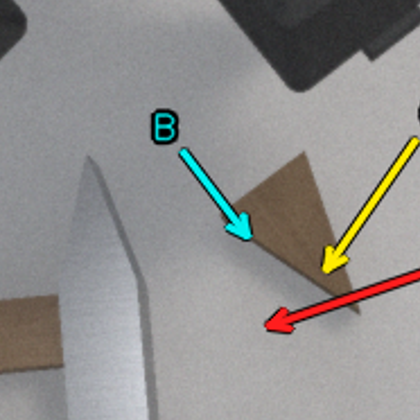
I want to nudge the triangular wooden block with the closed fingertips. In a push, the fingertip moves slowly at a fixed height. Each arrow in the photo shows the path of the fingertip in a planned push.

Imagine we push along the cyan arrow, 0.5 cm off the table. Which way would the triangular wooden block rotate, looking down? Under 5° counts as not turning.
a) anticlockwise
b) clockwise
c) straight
a
